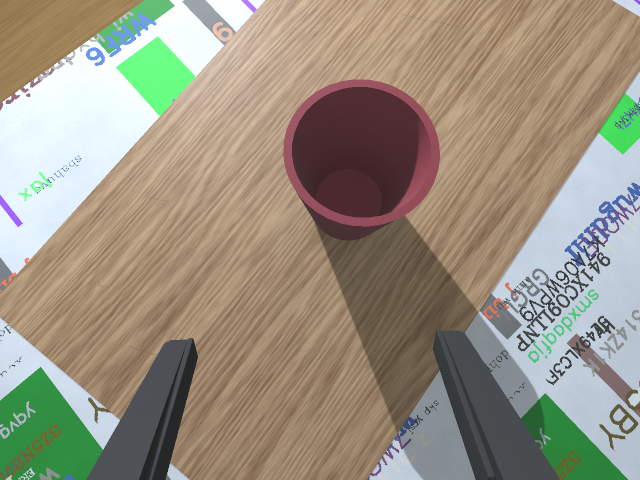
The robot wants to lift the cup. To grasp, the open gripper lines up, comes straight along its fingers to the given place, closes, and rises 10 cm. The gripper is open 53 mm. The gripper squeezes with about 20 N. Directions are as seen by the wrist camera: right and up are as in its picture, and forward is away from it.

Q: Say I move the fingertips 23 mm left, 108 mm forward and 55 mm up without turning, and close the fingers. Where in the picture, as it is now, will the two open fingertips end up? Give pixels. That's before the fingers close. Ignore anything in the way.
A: (213, 174) and (325, 171)

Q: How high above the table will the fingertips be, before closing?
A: 43 mm

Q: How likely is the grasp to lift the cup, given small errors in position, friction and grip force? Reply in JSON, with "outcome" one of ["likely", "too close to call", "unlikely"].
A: {"outcome": "unlikely"}
